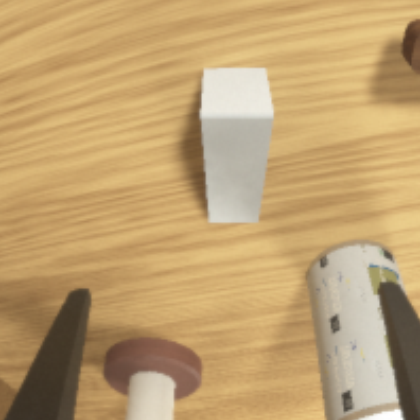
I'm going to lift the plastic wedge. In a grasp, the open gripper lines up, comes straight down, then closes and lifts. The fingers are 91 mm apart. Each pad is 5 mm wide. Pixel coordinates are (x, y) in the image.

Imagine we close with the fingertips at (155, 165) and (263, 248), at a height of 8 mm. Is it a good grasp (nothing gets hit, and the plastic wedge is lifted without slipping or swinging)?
No
